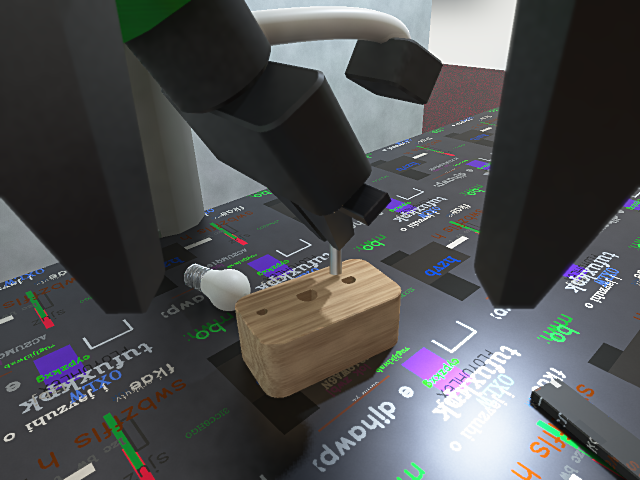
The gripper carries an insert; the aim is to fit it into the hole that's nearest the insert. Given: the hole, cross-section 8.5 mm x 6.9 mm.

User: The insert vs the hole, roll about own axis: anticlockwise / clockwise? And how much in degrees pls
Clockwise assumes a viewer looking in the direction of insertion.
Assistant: Unclear from this view: probably between 2.0 degrees anticlockwise and 35.0 degrees anticlockwise. A closer look or another angle would help.
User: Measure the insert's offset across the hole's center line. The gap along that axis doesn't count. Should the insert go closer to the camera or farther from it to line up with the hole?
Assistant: Closer
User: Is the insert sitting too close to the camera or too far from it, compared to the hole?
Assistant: Too far
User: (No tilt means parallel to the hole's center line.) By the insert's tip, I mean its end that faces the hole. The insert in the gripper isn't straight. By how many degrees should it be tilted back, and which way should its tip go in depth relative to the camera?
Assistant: 16.0°, tip away from the camera
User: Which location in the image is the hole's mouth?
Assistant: (348, 279)
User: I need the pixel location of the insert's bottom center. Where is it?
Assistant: (335, 273)
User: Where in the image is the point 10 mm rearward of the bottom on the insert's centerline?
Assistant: (335, 256)
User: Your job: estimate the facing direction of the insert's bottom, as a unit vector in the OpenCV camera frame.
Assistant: [0.02, 0.97, 0.23]
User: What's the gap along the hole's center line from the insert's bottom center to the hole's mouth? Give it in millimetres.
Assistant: 2.6 mm
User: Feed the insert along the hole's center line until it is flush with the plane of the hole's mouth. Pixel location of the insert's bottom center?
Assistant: (335, 276)
